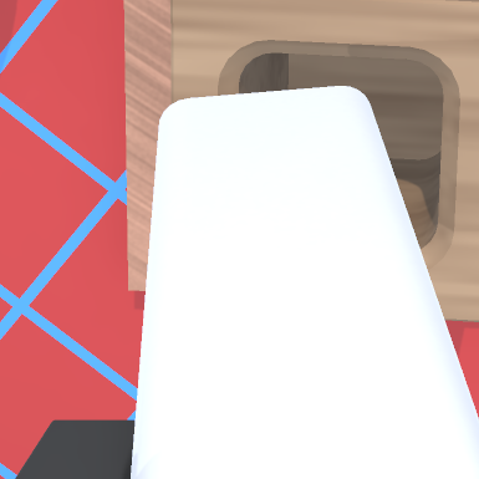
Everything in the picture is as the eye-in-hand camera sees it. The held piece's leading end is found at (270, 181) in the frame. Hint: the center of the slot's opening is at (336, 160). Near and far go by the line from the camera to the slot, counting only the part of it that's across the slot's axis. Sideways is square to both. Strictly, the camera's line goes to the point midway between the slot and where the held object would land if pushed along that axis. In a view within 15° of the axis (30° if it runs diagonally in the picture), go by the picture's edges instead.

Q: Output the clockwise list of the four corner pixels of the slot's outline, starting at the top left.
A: (234, 55), (444, 65), (435, 262), (233, 251)
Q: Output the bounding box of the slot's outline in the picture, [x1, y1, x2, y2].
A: [233, 55, 444, 262]
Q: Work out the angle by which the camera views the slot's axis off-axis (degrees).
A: 20.7 degrees
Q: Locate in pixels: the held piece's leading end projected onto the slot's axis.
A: (325, 190)
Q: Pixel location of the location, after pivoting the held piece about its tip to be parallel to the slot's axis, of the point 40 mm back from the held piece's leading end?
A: (164, 376)
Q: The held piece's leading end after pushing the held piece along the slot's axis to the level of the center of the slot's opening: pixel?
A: (286, 152)
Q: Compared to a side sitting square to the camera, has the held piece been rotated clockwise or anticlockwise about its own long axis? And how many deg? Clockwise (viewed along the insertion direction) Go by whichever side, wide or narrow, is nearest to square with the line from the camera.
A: clockwise, 3.2 degrees
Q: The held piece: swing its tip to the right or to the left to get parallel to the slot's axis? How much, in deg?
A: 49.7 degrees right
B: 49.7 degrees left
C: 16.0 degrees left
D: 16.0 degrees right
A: D
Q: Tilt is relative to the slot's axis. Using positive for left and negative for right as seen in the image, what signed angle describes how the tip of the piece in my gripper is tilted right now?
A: 16.0°
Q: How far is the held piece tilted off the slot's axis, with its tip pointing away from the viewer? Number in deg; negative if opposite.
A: -1.4
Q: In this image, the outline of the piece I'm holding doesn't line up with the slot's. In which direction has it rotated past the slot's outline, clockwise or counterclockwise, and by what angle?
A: Counterclockwise, 3.1°.
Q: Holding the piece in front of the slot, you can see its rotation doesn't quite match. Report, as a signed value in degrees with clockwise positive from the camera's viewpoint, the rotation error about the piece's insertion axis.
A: -3.1 degrees
